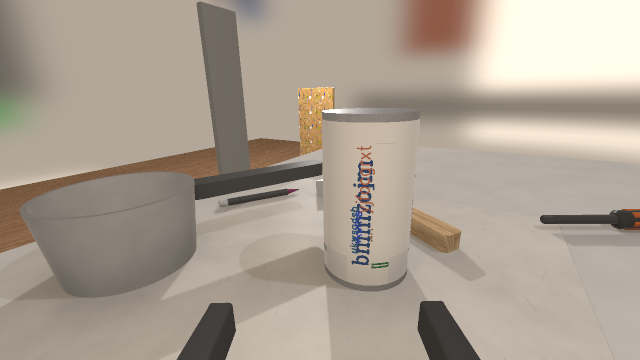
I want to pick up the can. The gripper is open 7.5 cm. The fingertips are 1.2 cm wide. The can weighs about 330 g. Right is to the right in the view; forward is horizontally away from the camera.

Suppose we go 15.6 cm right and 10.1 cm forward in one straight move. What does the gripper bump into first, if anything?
Nothing
